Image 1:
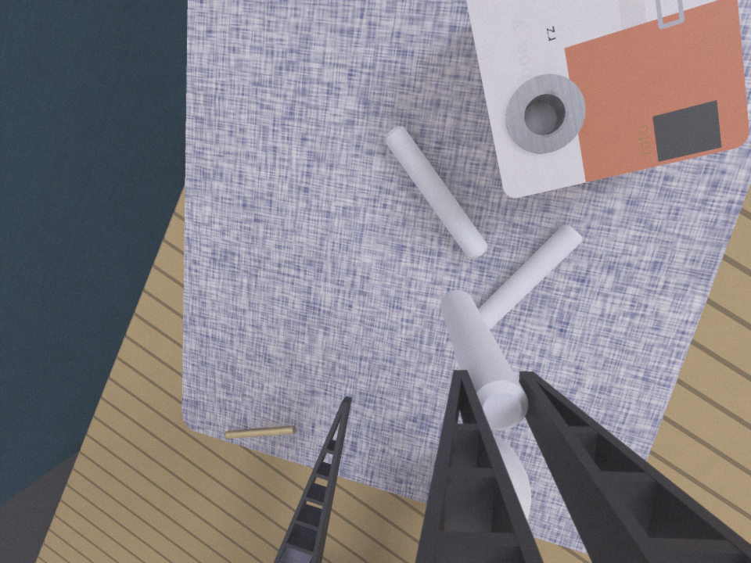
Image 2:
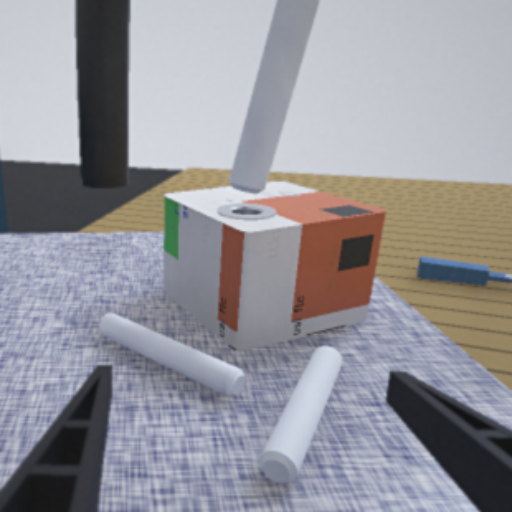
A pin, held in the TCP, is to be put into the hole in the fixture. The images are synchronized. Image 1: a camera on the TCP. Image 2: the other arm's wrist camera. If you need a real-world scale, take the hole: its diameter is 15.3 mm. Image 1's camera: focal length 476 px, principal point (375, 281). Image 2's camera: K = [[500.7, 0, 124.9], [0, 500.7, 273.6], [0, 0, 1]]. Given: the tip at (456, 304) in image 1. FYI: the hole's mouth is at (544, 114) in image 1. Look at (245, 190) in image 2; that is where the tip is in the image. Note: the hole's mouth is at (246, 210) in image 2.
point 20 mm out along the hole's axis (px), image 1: (548, 111)
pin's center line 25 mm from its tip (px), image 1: (465, 325)
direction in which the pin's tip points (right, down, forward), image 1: [0.04, -0.24, 0.97]
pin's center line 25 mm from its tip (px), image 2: (265, 117)
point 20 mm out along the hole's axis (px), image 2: (249, 170)
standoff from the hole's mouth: 26.8 mm
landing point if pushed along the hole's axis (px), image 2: (240, 262)
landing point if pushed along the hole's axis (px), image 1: (462, 285)

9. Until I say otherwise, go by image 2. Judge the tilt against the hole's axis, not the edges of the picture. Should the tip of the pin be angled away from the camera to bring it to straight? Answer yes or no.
yes

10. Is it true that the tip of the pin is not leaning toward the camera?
No

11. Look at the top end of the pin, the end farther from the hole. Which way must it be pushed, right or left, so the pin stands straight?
Left

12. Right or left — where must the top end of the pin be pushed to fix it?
It must be pushed to the left.

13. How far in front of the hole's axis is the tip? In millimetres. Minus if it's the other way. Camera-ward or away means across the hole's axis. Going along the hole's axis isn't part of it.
+77.2

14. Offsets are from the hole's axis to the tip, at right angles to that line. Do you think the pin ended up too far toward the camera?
Yes
